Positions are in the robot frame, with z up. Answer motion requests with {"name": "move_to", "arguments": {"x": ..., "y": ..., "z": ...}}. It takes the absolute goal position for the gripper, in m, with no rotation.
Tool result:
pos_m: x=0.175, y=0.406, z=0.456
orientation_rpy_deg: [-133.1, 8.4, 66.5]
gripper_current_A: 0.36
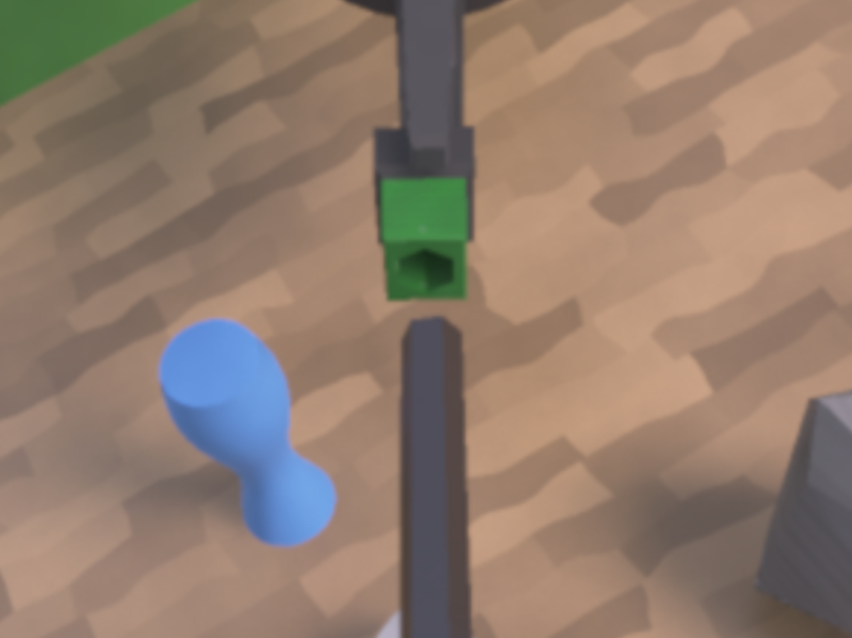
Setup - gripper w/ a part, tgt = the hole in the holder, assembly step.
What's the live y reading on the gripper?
0.406
